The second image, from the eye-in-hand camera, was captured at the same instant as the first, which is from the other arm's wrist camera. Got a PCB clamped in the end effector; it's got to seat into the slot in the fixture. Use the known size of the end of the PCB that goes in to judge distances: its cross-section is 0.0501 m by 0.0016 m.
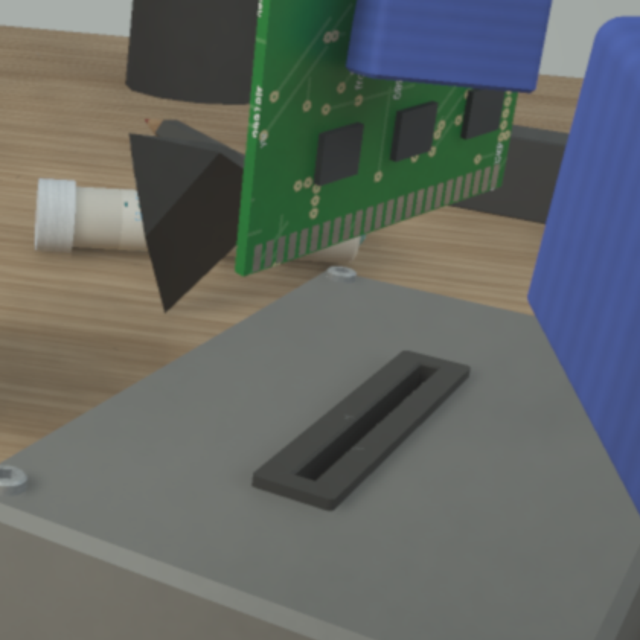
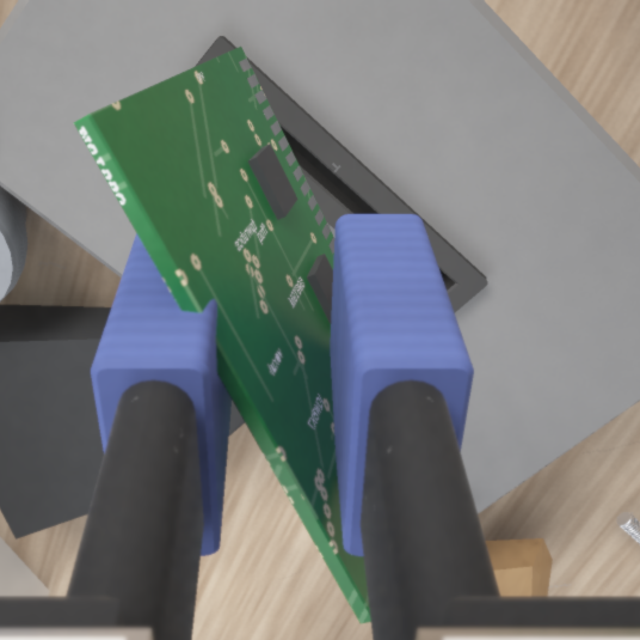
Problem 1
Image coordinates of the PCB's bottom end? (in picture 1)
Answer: (377, 227)
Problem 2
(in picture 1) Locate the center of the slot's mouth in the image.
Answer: (373, 414)
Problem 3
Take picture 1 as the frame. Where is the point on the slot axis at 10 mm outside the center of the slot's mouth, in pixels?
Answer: (383, 347)
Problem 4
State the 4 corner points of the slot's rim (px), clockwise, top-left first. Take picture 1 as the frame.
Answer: (293, 473), (421, 362), (438, 366), (314, 479)
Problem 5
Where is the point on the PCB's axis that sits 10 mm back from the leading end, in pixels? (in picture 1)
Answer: (386, 157)
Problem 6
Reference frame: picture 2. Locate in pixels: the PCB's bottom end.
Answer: (326, 234)
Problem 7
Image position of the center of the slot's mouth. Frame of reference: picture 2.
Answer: (340, 192)
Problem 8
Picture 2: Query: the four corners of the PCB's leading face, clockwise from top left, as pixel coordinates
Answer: (232, 56), (243, 50), (408, 389), (397, 392)
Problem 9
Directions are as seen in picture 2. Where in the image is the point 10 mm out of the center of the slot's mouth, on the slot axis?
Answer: (341, 215)
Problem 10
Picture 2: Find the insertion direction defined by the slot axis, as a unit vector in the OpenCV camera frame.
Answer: [0.06, -0.51, 0.86]
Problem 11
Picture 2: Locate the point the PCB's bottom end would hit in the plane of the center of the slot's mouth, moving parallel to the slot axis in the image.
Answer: (328, 165)
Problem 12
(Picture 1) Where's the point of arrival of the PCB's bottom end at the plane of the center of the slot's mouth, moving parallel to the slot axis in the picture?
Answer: (349, 420)
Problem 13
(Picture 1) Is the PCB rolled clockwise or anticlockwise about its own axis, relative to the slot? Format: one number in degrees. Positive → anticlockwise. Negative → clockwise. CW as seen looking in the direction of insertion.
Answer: -21
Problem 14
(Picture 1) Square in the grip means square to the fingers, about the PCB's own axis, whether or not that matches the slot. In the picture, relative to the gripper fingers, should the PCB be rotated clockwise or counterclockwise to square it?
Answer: It should be rotated clockwise.
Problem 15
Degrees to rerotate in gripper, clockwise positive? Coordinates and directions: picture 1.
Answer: +27°
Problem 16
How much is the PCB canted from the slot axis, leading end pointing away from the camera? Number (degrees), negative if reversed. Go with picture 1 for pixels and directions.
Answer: 10
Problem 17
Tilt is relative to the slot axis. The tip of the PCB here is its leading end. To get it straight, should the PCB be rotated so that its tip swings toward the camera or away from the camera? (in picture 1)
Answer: Toward the camera
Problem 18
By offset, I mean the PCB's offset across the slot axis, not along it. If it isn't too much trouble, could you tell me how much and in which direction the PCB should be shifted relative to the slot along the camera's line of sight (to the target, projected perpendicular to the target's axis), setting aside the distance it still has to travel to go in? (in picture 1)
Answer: 4 mm away from the camera
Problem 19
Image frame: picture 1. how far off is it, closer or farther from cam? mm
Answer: closer, 4 mm
